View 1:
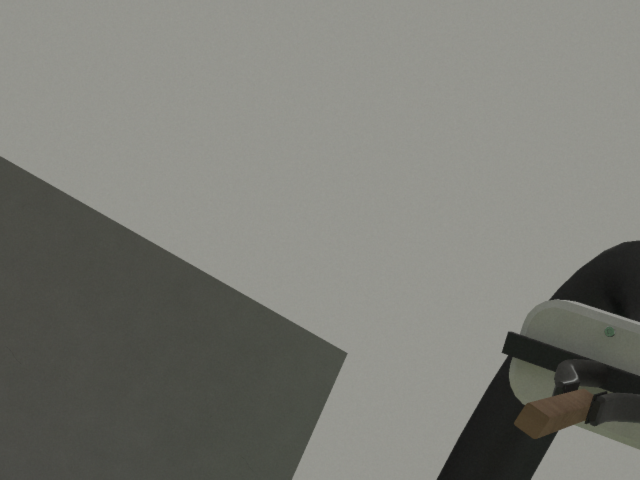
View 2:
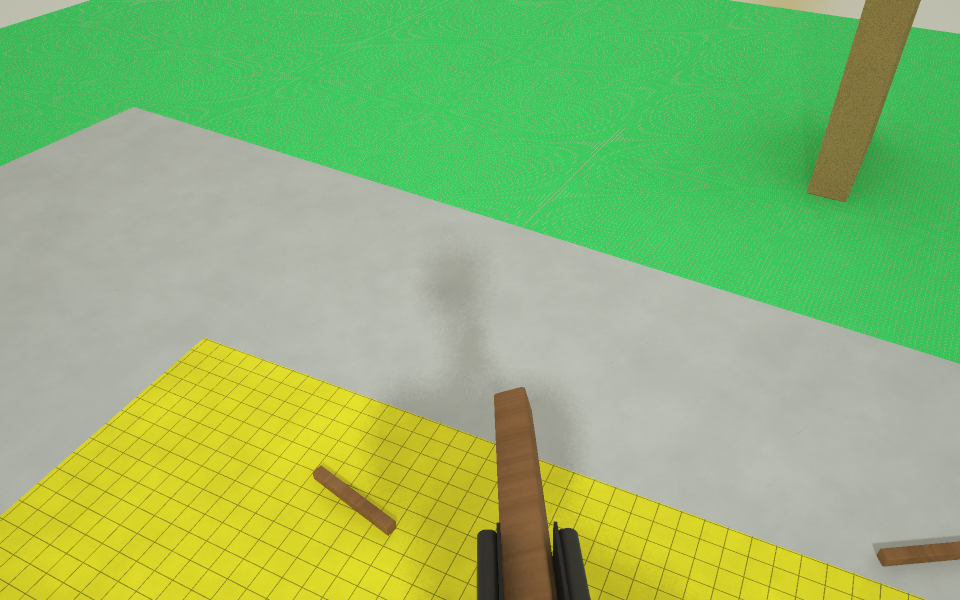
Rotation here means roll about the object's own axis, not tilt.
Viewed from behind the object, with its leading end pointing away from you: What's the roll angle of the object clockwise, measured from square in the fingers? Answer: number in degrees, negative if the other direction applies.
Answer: -15
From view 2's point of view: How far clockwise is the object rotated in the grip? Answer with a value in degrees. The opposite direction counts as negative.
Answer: -15
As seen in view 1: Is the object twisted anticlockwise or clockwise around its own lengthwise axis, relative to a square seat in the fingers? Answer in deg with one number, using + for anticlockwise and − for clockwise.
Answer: -15
